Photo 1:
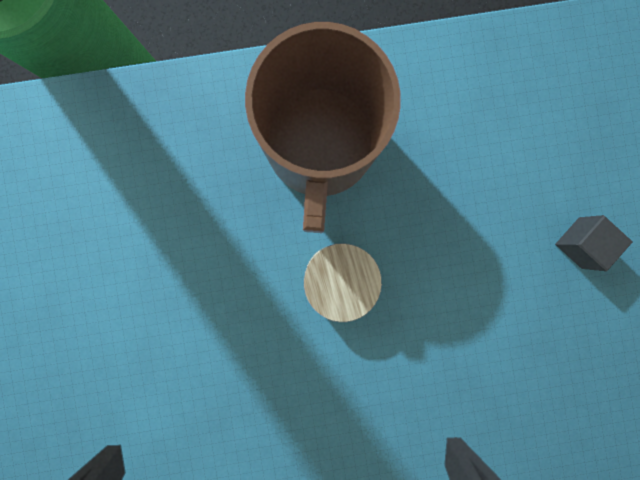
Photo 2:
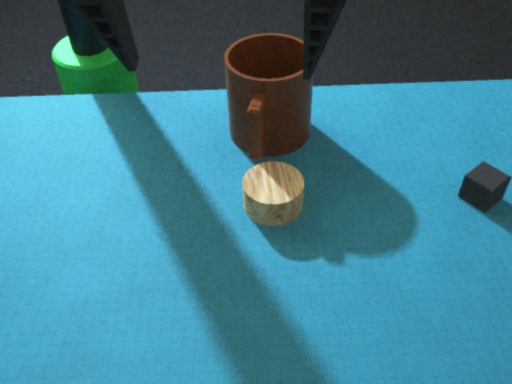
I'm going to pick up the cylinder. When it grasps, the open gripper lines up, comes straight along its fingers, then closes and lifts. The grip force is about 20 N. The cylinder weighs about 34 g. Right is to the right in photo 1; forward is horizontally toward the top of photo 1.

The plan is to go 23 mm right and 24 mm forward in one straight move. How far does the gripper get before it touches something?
All the way
